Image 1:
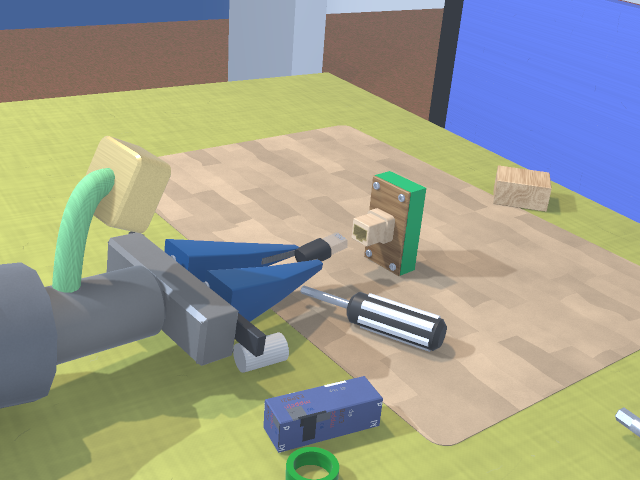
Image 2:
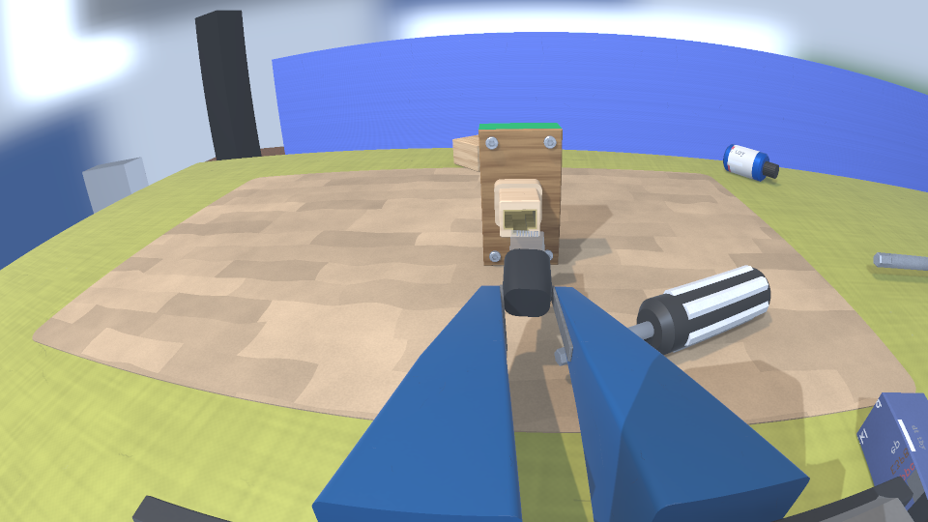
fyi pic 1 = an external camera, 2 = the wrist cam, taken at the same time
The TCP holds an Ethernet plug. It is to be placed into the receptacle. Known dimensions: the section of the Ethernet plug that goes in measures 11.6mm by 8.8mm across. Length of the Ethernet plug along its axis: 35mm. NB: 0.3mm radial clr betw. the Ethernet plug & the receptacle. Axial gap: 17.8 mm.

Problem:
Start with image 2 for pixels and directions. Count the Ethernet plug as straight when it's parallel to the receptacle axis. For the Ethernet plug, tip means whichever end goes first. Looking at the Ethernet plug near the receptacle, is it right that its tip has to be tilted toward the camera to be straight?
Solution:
No

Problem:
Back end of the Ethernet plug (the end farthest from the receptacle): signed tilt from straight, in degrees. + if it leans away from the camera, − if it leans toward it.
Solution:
8°

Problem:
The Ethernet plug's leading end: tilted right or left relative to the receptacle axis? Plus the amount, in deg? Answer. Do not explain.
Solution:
right, 4 degrees

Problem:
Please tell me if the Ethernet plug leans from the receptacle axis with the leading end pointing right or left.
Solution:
right

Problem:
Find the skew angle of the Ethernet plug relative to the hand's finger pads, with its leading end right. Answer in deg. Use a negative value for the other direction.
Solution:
4

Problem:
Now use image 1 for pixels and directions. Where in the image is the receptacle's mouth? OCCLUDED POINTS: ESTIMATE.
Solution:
(360, 232)

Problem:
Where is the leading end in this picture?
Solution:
(342, 239)

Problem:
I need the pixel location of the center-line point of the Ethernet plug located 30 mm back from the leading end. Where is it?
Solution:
(307, 255)

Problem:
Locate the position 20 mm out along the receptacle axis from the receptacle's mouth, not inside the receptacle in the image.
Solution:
(338, 239)

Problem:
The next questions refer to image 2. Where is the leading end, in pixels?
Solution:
(526, 238)

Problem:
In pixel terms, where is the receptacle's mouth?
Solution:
(520, 219)

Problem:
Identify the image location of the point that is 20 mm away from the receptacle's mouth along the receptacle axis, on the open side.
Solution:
(522, 240)

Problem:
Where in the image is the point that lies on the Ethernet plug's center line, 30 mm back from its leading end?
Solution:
(527, 292)

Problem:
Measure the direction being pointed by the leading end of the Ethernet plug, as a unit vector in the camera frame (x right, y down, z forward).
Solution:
[0.11, -0.59, 0.80]

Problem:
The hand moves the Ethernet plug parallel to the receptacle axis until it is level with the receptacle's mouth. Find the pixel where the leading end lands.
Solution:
(523, 219)

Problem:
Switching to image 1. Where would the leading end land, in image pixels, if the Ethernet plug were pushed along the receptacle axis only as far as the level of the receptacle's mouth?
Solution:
(361, 233)
